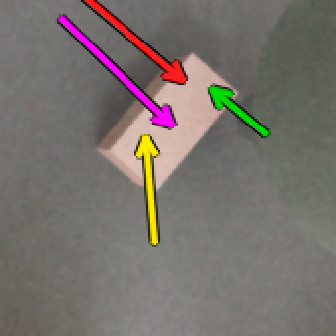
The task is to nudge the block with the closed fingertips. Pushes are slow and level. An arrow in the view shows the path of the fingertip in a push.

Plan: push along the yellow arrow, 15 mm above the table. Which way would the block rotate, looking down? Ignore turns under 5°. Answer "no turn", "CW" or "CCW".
CW
